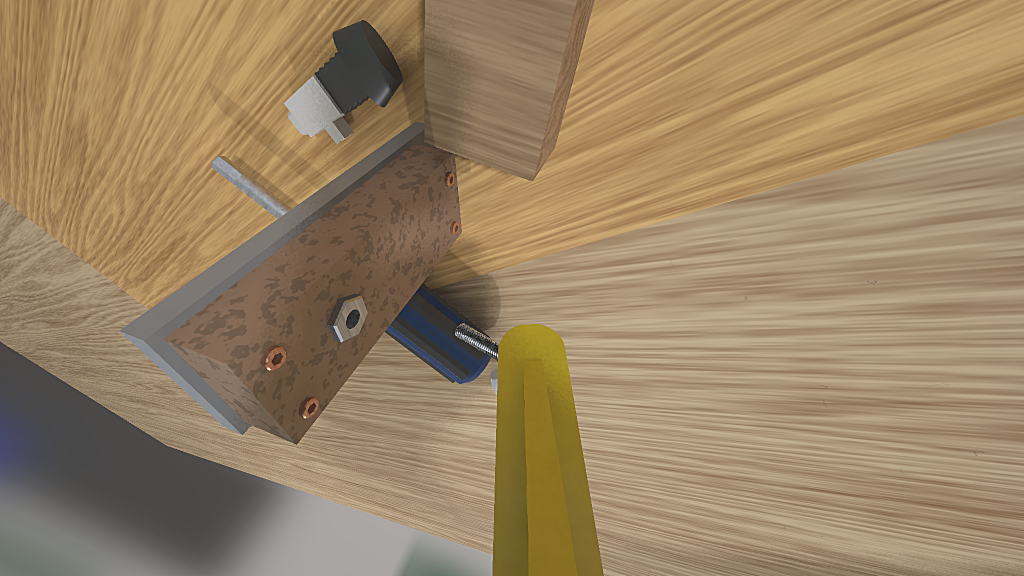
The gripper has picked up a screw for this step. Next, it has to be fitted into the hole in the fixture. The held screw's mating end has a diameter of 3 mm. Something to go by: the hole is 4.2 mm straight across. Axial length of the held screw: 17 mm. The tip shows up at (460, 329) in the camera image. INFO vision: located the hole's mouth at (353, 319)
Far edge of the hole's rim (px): (358, 320)
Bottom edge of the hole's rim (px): (349, 328)
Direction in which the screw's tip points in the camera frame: [-0.79, -0.36, 0.50]

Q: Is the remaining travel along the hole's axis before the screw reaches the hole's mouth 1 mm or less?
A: No
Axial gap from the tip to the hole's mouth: 22 mm
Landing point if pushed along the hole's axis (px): (366, 300)
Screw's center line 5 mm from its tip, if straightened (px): (483, 336)

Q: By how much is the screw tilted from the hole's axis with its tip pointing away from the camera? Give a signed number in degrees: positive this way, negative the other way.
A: 14.8

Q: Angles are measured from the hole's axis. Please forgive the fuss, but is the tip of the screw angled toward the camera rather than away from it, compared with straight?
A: No

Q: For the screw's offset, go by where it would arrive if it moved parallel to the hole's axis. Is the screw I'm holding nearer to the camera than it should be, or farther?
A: It's farther than it should be.

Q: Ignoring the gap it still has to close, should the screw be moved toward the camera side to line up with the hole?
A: Yes

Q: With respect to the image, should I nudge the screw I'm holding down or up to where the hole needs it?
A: down

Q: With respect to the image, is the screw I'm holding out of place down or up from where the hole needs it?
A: up

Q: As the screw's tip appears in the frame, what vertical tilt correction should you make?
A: Tip tilted down

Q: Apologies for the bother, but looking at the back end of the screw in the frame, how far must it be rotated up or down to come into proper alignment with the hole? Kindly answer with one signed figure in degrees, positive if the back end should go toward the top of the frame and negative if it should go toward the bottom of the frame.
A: +11.3°
